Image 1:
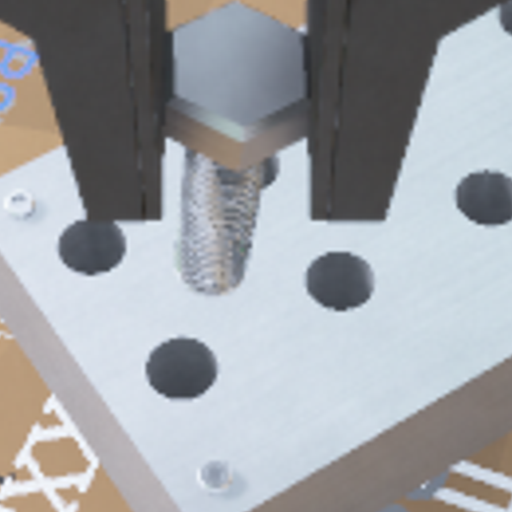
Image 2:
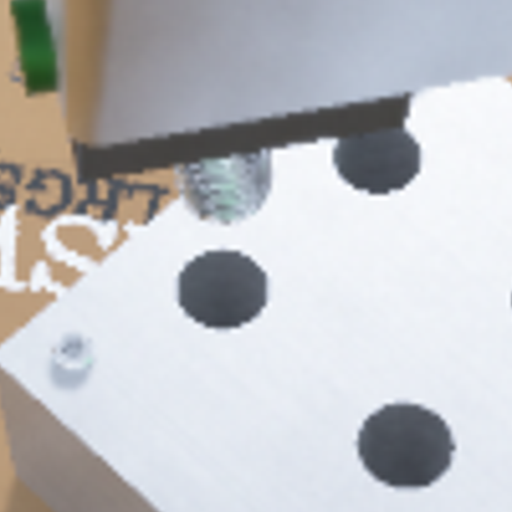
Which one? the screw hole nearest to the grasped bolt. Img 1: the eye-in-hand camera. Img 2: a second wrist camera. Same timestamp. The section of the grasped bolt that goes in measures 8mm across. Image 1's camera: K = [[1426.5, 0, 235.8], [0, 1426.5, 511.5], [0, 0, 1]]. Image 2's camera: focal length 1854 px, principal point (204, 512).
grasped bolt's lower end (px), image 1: (210, 265)
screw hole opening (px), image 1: (182, 368)
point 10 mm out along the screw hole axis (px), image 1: (178, 323)
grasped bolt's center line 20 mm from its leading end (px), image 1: (225, 159)
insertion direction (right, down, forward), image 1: [0.00, 0.42, 0.91]
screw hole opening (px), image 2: (222, 289)
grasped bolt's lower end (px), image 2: (225, 183)
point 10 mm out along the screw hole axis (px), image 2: (223, 229)
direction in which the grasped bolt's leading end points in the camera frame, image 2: [0.07, 0.32, 0.94]
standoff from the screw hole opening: 22.6 mm
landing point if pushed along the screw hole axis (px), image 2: (222, 325)
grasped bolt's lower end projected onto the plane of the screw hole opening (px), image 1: (213, 374)

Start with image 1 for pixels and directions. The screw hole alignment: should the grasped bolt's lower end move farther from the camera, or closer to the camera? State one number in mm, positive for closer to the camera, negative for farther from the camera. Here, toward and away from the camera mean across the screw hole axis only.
-1.0

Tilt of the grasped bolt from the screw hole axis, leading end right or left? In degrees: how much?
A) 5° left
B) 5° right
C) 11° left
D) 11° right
A

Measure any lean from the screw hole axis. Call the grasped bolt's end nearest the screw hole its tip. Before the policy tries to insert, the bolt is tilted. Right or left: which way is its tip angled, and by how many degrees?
Left, 5 degrees

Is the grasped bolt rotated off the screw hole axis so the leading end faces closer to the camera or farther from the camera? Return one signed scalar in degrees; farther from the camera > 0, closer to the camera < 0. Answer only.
6

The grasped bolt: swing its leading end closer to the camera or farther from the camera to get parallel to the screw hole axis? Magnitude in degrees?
6° closer

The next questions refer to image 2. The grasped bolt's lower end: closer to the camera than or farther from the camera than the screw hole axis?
closer

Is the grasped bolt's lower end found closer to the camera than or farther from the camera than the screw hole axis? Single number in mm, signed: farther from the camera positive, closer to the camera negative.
-3.9
